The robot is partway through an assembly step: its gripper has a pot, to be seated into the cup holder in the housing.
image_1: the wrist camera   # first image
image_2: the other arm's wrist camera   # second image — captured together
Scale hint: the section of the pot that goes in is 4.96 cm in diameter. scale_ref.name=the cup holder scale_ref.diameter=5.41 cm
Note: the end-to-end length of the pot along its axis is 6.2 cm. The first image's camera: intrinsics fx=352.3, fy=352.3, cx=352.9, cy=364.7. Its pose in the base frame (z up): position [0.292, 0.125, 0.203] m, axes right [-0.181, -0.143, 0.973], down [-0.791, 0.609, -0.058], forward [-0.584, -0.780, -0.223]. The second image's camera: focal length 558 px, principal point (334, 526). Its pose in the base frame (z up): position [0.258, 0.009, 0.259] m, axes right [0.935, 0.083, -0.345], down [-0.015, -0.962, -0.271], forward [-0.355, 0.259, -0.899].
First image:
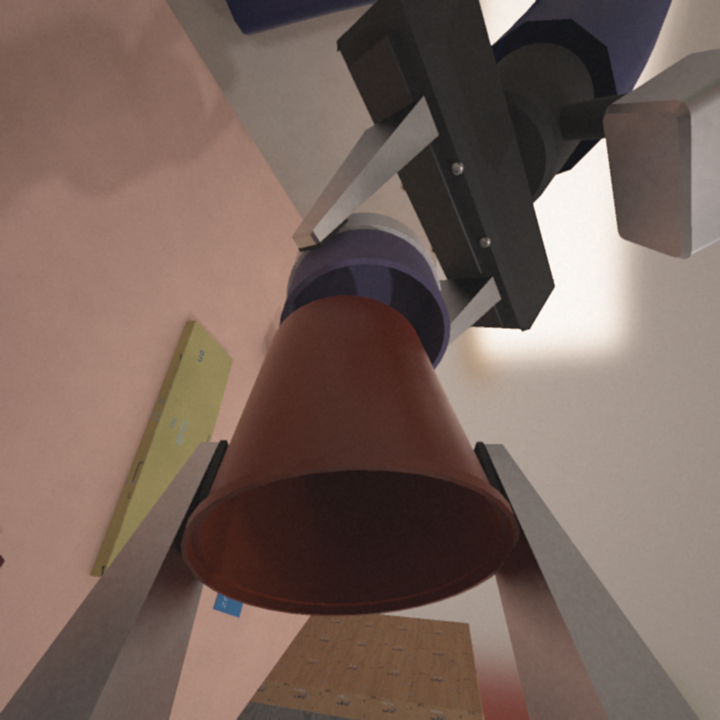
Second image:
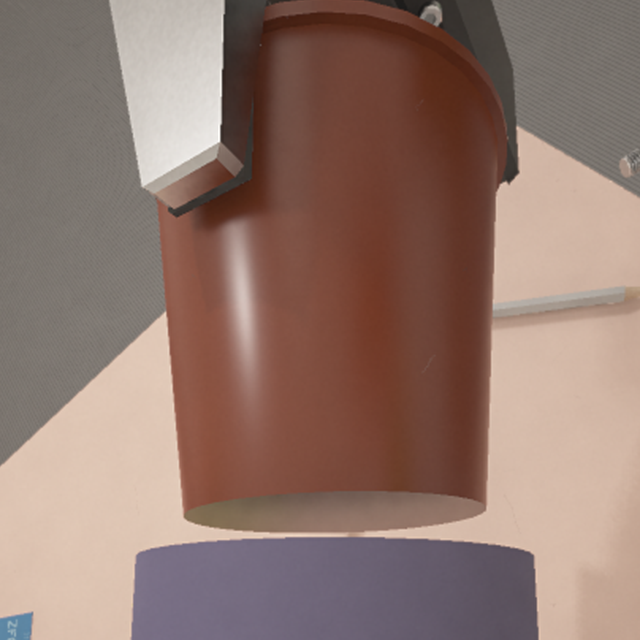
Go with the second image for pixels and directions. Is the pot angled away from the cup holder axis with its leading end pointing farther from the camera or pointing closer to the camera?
Farther
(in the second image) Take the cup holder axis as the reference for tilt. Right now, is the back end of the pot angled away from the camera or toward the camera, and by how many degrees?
Toward the camera, 2.1 degrees
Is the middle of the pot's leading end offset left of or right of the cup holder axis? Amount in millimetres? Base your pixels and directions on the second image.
0.0 mm
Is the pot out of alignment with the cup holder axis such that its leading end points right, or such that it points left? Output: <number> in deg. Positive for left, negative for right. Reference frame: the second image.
-1.5
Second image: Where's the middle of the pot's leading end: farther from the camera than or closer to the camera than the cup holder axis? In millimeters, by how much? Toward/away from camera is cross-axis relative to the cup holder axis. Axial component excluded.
Farther, 7.2 mm
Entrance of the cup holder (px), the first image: (364, 339)
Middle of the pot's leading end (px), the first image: (345, 363)
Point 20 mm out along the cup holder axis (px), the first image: (365, 378)
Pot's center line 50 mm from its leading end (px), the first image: (350, 505)
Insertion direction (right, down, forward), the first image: [0.01, -0.63, 0.78]
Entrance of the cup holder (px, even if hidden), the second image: (334, 562)
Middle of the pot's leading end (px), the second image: (335, 517)
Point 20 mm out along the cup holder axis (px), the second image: (334, 436)
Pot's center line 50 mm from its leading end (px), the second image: (327, 241)
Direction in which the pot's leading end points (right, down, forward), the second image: [0.03, 0.99, -0.12]
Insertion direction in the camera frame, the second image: [0.00, 0.99, -0.15]
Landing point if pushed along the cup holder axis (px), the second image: (335, 565)
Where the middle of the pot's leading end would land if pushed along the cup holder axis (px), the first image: (346, 348)
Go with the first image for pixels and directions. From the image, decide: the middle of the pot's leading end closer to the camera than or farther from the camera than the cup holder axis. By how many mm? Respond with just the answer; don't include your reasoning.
Farther, 3.7 mm
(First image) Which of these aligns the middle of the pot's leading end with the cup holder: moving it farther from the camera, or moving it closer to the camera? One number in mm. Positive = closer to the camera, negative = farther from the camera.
3.7
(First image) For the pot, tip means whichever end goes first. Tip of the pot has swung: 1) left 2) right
1
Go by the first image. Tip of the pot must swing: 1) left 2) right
2
